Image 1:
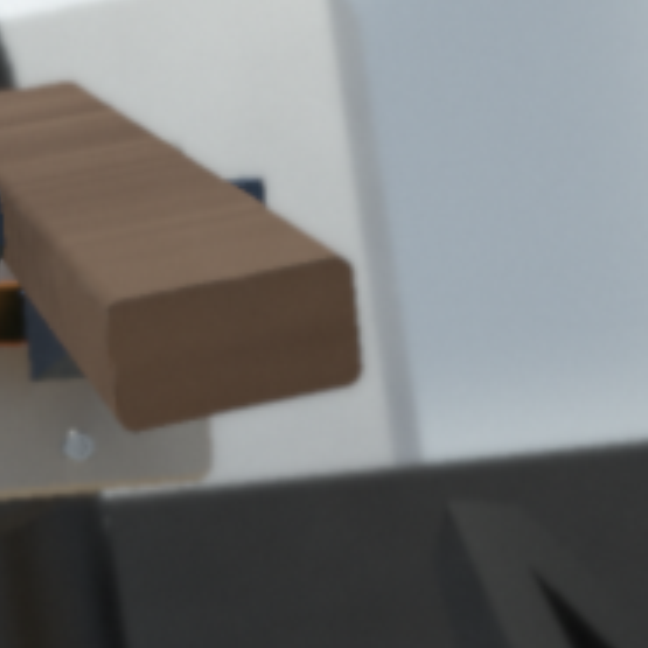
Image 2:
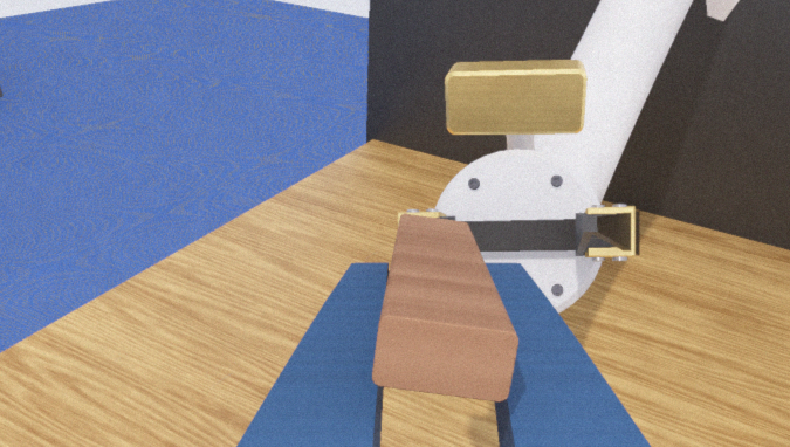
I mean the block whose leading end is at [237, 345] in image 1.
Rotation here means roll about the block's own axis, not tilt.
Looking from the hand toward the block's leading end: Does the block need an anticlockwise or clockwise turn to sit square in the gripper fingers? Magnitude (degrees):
8.0 degrees anticlockwise
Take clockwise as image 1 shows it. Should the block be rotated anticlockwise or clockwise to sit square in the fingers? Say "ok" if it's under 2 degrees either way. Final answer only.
clockwise
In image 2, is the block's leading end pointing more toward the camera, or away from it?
away
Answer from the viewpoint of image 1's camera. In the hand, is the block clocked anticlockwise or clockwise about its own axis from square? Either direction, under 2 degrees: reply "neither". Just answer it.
anticlockwise
